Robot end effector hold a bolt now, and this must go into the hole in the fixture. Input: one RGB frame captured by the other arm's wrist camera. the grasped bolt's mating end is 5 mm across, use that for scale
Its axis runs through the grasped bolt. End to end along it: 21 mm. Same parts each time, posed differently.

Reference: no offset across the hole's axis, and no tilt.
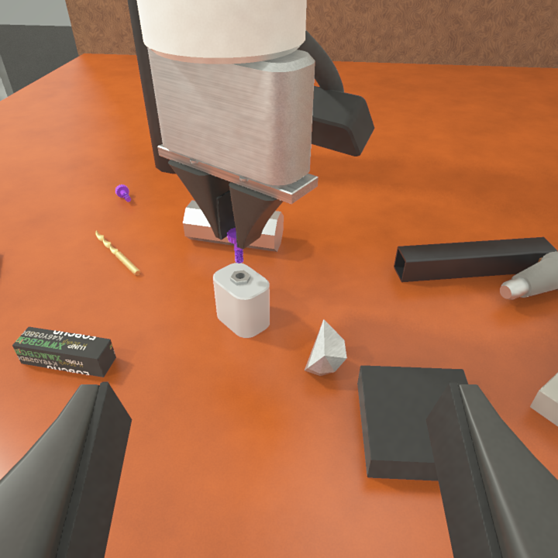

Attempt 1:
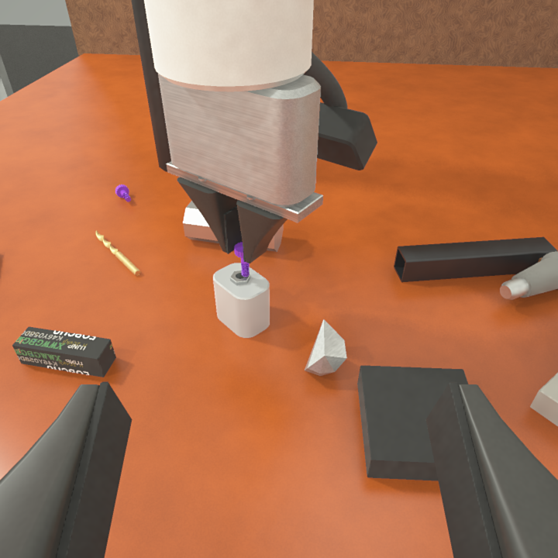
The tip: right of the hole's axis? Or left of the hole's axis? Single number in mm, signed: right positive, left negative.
3.3
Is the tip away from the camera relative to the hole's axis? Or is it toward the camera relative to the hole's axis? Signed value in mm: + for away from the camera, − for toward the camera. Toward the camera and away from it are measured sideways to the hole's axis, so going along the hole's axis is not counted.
0.0
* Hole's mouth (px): (240, 275)
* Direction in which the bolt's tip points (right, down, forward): [-0.01, 0.79, 0.61]

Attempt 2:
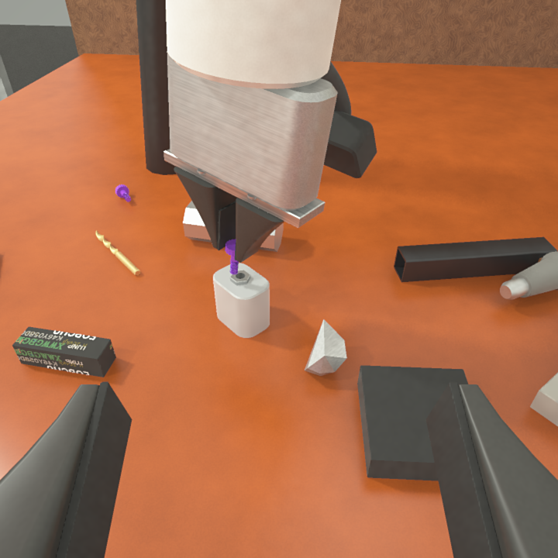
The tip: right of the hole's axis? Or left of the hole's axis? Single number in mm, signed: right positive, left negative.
-3.8
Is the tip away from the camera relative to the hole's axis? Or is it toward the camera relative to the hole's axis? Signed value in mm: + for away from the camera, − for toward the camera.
-3.5
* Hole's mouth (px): (240, 275)
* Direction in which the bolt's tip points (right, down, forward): [-0.12, 0.76, 0.63]

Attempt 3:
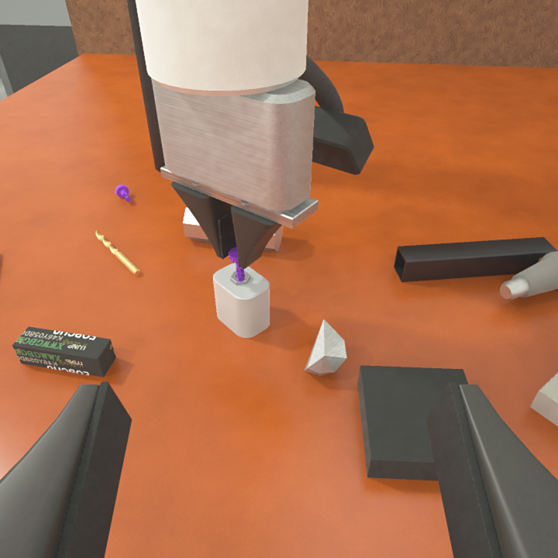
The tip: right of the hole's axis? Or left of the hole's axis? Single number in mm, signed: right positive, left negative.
0.1
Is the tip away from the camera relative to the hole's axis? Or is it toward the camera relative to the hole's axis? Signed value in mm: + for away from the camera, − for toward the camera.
-3.8
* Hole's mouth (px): (240, 275)
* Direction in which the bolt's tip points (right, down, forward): [0.00, 0.78, 0.62]

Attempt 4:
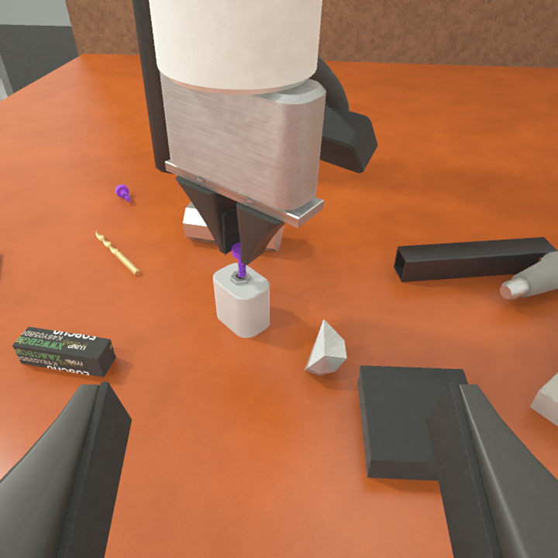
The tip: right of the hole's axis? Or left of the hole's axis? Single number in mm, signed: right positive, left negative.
1.3
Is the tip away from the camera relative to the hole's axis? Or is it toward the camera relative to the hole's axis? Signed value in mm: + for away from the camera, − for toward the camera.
-1.4
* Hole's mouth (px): (240, 275)
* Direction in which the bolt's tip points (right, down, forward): [-0.03, 0.77, 0.64]

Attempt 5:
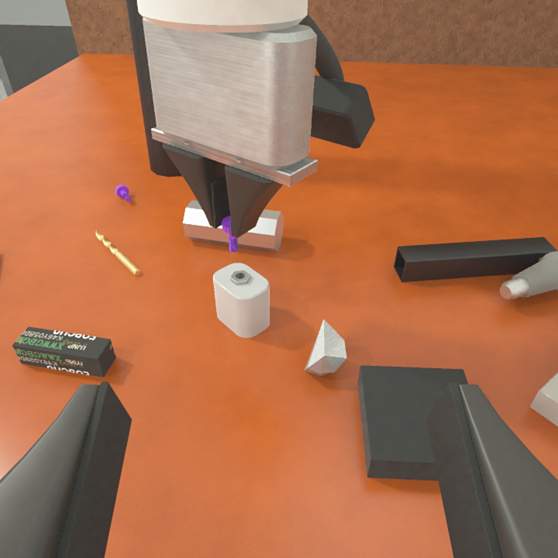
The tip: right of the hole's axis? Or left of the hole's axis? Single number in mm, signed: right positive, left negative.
-2.9
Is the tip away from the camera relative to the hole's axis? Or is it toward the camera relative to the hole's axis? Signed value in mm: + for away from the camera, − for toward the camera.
-2.8
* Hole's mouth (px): (240, 275)
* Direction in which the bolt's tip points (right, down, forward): [-0.02, 0.72, 0.70]

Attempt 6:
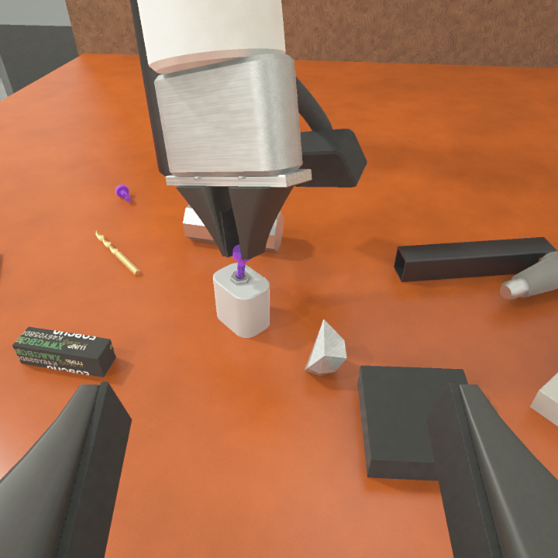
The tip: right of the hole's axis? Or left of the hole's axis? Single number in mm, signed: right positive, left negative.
0.0
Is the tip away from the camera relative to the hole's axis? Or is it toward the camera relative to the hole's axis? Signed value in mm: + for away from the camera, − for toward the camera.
0.0
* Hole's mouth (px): (240, 275)
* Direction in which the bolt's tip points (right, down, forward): [-0.14, 0.70, 0.70]
